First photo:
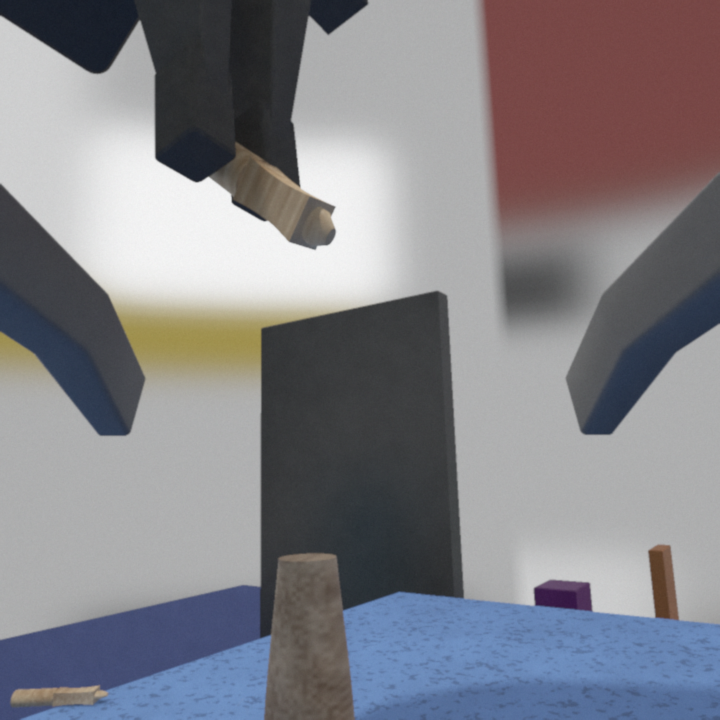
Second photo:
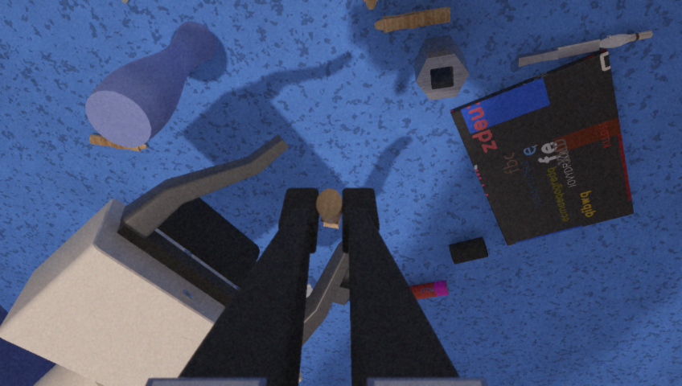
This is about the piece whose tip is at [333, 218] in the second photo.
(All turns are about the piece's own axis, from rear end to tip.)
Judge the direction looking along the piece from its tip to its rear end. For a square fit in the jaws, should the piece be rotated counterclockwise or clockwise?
clockwise
